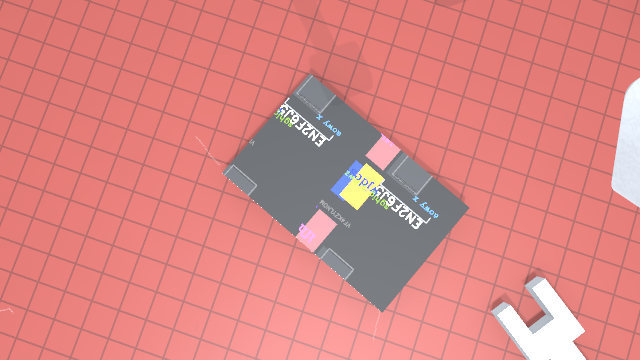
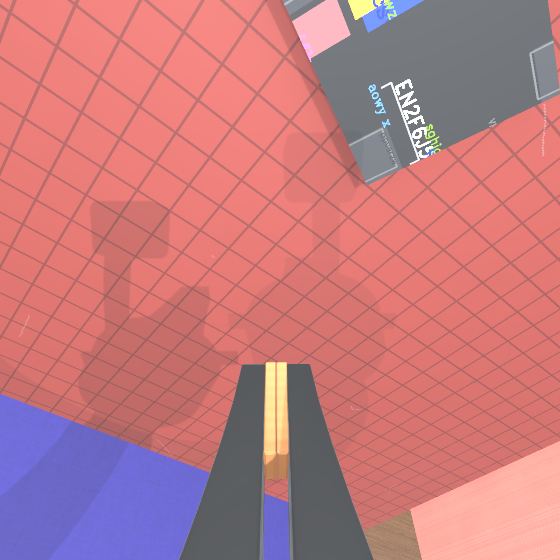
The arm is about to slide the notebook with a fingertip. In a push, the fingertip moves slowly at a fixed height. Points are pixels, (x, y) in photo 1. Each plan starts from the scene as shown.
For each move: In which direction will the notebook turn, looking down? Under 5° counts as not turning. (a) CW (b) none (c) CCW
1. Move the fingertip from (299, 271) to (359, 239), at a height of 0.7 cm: c
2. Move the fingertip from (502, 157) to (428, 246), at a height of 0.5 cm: a
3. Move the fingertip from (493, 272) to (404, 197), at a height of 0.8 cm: c
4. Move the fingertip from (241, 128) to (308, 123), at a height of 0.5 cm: a
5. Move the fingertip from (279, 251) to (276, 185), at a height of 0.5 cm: a
